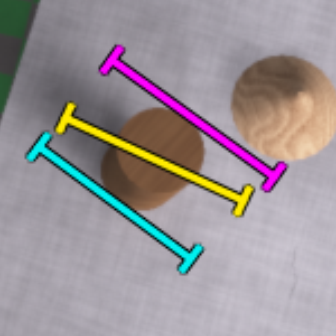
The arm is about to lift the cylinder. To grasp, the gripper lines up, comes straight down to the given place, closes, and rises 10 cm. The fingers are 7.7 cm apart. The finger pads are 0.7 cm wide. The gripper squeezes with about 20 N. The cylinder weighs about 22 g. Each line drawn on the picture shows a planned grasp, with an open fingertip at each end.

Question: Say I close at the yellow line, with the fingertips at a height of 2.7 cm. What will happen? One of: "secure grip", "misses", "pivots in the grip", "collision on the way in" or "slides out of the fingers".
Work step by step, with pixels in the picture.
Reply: Open fingertips: (65, 117) and (243, 200)
Way in: clear.
The fingers overlap it by 1.4 cm from their tips.
Width at the pads: 3.3 cm
Once gripped, the pads press on it head-on.
Weight: about 22 g
Center of mass: (149, 161), 0.0 cm horizontally from the middle of where it's gripped
The pads can hold that.
Answer: secure grip
